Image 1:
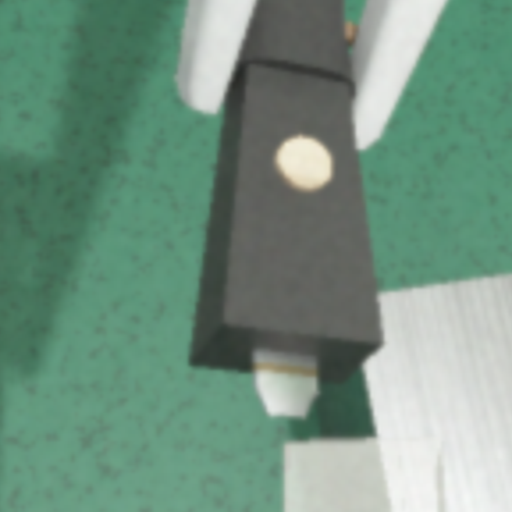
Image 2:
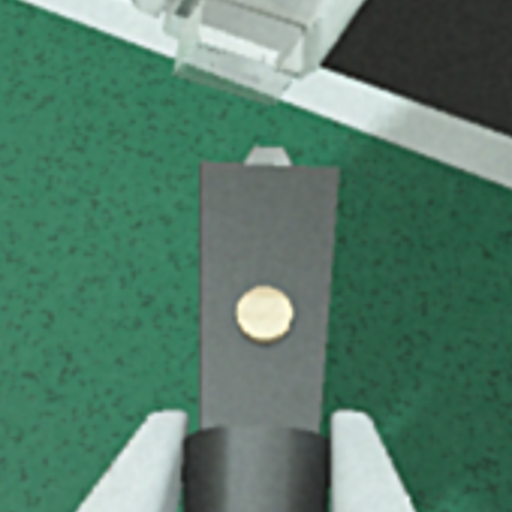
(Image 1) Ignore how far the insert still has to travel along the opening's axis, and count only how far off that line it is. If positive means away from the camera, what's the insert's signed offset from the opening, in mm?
+4.8 mm

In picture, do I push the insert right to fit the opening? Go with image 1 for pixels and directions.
Yes

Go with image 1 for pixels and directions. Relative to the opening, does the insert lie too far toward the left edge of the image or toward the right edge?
It lies too far toward the left edge.
